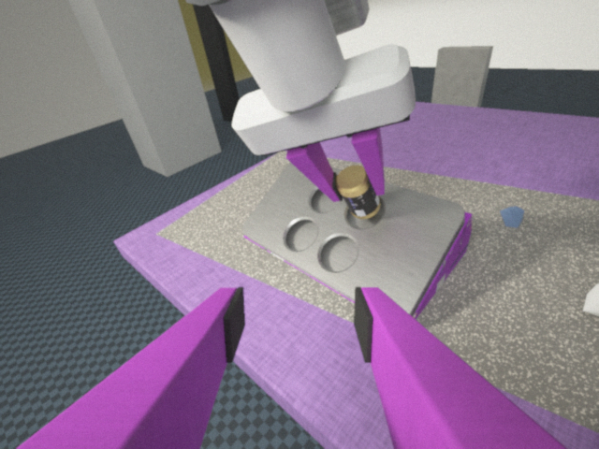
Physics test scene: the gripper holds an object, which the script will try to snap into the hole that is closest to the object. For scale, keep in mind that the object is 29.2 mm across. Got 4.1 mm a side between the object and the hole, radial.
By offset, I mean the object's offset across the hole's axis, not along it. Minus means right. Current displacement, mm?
-2.7 mm
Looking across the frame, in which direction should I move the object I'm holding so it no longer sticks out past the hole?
To the left.
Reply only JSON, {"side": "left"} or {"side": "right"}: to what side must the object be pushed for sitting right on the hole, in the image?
{"side": "left"}
